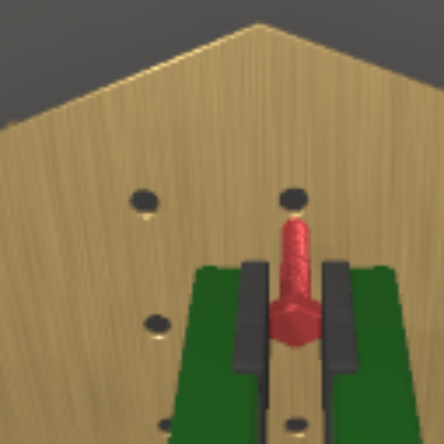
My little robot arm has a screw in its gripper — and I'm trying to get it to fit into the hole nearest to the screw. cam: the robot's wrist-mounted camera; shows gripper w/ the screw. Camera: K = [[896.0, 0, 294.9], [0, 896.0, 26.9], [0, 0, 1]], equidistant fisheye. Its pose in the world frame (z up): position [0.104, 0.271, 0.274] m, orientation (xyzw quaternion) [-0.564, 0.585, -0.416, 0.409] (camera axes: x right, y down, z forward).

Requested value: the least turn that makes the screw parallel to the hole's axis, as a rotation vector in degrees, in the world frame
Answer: [0, 2, 2]
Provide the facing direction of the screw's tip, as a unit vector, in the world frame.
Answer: [1.00, -0.03, 0.03]
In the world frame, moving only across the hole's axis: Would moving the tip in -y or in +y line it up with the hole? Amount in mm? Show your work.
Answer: Move right ≈ 0.0 mm, along [0.00, -1.00, 0.04]
Move away from the camera ≈ 0.7 mm, along [0.00, -0.04, -1.00]
y: 0.0 × -1.0 + 0.7 × -0.04 = 0.0 mm
=> 0.0 mm
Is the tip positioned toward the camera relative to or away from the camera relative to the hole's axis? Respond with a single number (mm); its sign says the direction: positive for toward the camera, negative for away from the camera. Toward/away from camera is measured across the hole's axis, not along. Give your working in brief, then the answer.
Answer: Tip at (295, 229), hole at (293, 201)
Gap along the axis ≈ 13.0 mm
Pushed straight in, it lands at (293, 198)
Its miss has a component of 2.8 px toward the camera
Scale that way ≈ 3.84 px/mm
Offset = 2.8 / 3.84 = 0.7 mm
=> 0.7
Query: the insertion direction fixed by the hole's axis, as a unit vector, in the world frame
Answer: [1.00, 0.00, 0.00]
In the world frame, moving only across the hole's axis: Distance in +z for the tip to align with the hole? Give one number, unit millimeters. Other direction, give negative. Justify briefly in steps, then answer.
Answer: Move right ≈ 0.0 mm, along [0.00, -1.00, 0.04]
Move away from the camera ≈ 0.7 mm, along [0.00, -0.04, -1.00]
z: 0.0 × 0.04 + 0.7 × -1.0 = -0.7 mm
=> -0.7
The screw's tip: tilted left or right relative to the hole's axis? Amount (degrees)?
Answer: 2 degrees right
